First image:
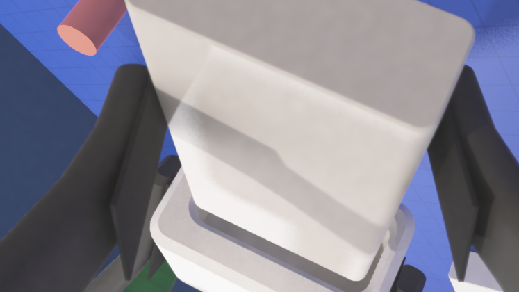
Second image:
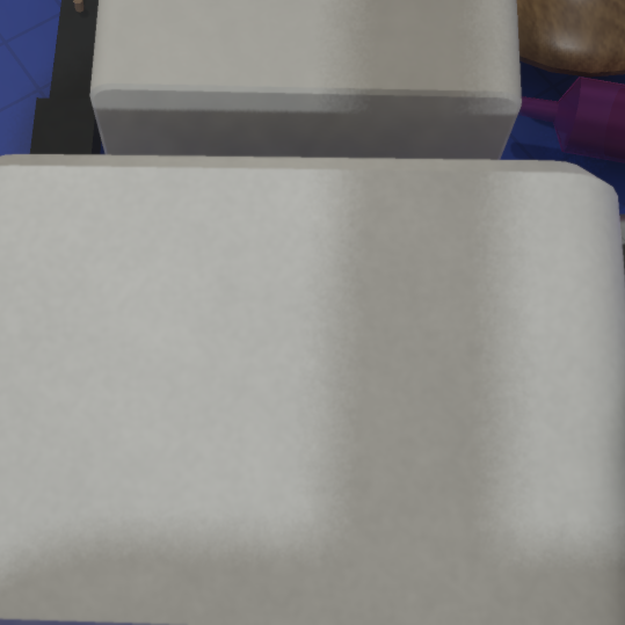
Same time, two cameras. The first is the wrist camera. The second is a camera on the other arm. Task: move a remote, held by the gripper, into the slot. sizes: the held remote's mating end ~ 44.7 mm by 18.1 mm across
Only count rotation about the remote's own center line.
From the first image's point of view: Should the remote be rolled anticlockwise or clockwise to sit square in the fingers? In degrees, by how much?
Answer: anticlockwise, 25.4 degrees
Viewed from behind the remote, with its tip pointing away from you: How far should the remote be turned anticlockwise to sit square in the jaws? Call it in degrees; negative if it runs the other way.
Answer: 25.4
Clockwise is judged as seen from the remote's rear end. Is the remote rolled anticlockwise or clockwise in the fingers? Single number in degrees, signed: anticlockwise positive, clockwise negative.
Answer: -25.4
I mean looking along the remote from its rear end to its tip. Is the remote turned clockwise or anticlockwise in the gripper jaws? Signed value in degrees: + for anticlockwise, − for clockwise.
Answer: -25.4
